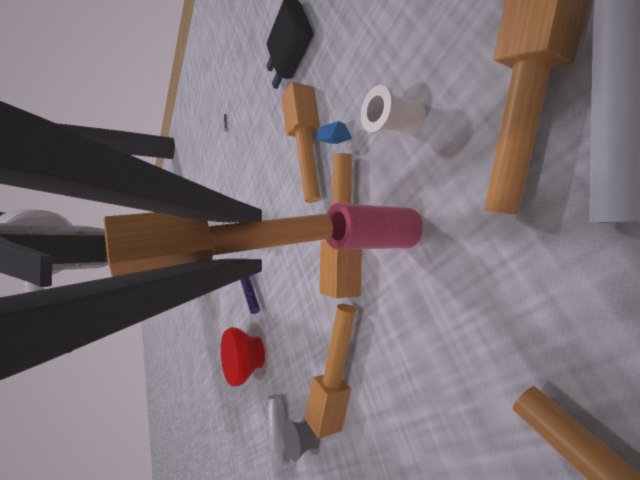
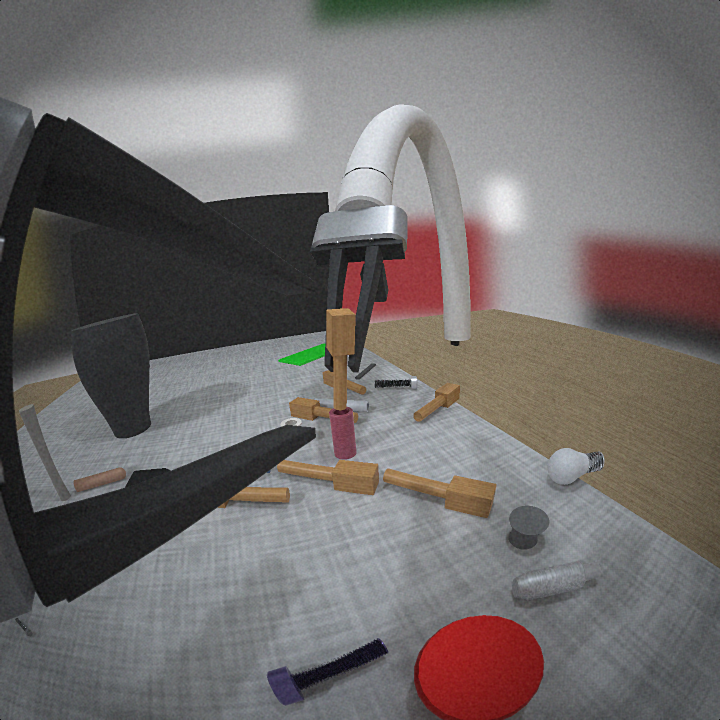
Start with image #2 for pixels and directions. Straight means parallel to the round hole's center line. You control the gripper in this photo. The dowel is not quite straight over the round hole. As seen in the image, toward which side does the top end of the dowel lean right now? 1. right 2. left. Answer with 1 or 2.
1
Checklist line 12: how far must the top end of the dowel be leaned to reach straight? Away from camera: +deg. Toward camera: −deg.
7.4°
